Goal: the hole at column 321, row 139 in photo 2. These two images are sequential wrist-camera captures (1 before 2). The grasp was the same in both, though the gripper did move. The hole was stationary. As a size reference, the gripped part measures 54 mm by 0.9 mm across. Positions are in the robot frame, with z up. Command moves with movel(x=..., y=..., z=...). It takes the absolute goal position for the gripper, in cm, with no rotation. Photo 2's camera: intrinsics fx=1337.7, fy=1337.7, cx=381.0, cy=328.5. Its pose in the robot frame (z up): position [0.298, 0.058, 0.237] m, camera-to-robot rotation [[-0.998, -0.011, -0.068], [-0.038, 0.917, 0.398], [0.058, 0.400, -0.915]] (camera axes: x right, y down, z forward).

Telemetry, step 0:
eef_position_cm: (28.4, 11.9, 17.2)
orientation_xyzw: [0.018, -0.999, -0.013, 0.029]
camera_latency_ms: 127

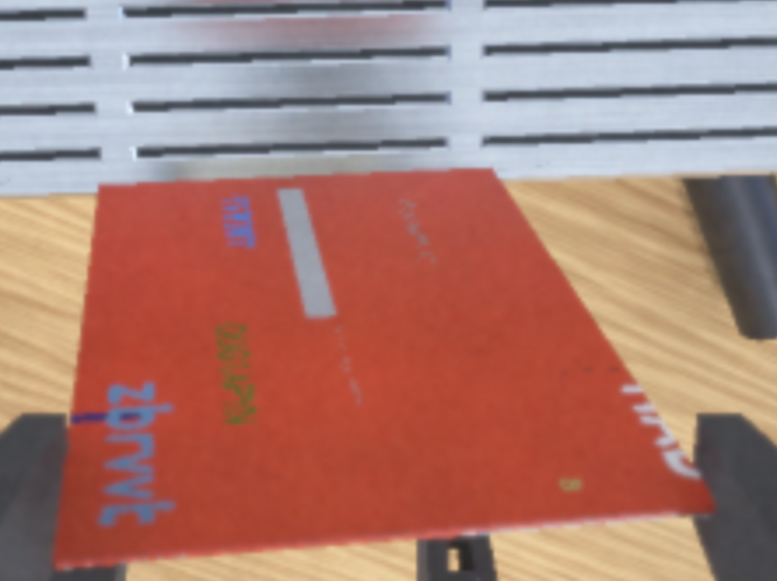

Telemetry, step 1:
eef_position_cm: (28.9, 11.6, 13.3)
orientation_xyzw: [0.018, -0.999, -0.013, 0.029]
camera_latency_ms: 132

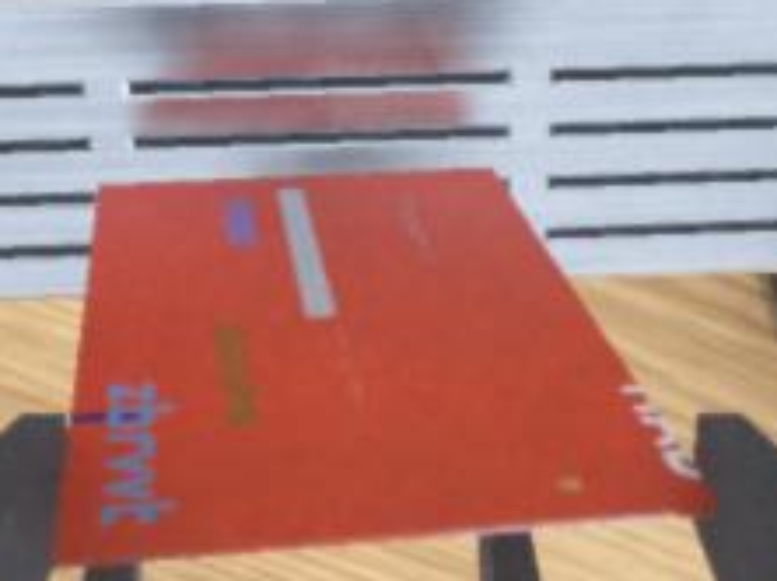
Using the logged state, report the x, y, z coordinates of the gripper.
(28.9, 11.6, 13.3)
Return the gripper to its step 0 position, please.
movel(x=28.4, y=11.9, z=17.2)
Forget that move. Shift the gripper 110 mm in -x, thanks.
movel(x=17.9, y=11.6, z=13.3)
